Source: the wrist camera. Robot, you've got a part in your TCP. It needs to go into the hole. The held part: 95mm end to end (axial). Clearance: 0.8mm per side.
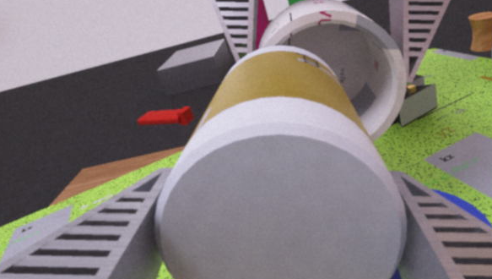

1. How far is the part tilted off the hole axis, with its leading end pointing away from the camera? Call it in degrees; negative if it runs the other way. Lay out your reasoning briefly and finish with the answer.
Leading end at [280, 107]
50 mm back along its center line: [280, 154]
If it were straight, that would be at [280, 159]
The difference has a component of 5.0 px toward the camera
At about 2.47 px/mm, that's 5.0 / 2.47 = 2.0 mm
Its back end leans asin(2.0 / 50) = 2° that way, so its leading end points away from the camera
Answer: 2

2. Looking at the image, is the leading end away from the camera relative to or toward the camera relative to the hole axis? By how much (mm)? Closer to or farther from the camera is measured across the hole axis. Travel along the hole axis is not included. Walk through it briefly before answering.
Leading end at [280, 107], hole at [327, 89]
Gap along the axis ≈ 1.6 mm
Pushed straight in, it lands at [280, 105]
Its miss has a component of 8.4 px away from the camera
Scale that way ≈ 1.93 px/mm
Offset = 8.4 / 1.93 = 4.4 mm
Answer: Away, 4.4 mm

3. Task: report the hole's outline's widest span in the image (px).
131 px

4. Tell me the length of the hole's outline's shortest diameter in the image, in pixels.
121 px

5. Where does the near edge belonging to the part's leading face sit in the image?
[270, 50]

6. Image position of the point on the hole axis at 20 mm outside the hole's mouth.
[333, 105]

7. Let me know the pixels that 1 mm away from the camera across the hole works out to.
2.0
